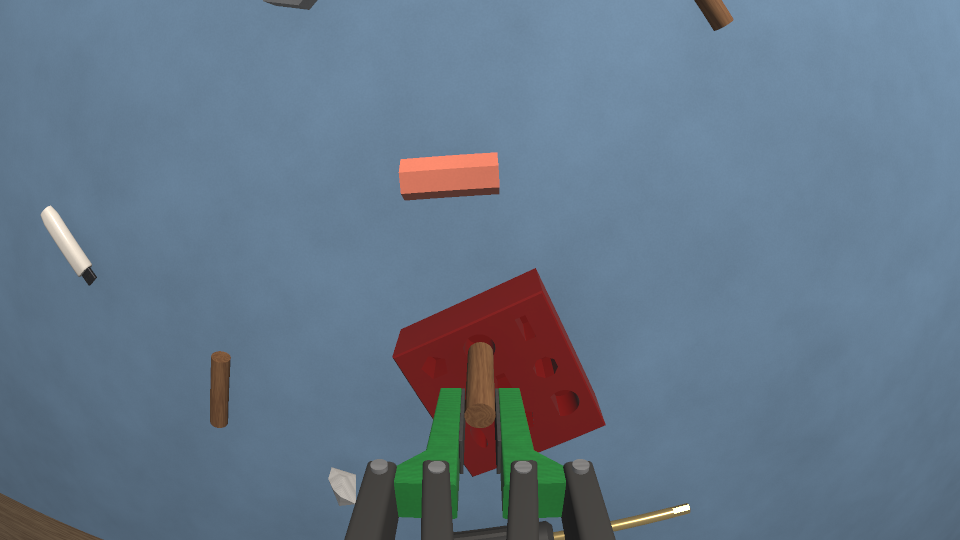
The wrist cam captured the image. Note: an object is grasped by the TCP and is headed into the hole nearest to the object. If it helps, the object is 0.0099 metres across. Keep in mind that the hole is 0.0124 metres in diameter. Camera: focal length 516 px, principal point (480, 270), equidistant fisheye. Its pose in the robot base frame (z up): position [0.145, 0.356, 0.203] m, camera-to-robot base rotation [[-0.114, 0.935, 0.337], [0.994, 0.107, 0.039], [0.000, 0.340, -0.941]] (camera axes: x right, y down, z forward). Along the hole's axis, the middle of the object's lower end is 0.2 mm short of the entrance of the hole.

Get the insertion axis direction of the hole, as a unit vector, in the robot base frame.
[0.00, 0.00, -1.00]
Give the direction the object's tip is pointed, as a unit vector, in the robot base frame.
[0.00, 0.01, -1.00]
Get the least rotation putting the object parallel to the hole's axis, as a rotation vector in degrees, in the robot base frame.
[0, 0, 0]
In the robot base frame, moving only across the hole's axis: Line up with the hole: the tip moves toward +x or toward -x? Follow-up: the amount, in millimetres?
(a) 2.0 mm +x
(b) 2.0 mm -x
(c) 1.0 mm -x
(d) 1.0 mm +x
b
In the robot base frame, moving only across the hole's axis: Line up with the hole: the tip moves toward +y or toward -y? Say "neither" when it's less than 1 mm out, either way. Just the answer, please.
neither
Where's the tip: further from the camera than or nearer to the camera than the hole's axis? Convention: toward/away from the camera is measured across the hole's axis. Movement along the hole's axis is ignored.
further
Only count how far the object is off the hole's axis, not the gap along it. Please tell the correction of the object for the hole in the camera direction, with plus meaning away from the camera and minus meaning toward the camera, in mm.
-2.1 mm
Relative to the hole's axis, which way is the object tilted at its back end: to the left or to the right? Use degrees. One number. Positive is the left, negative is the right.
+0.3
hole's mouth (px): (479, 348)
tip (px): (480, 353)
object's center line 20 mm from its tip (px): (480, 380)
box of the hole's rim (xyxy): [463, 334, 495, 362]
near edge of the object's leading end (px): (480, 342)
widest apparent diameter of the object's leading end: 25 px
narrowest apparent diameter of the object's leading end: 22 px
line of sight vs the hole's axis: 28.5°
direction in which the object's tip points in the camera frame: [0.01, -0.34, 0.94]
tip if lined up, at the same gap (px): (479, 348)
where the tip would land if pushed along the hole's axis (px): (480, 353)
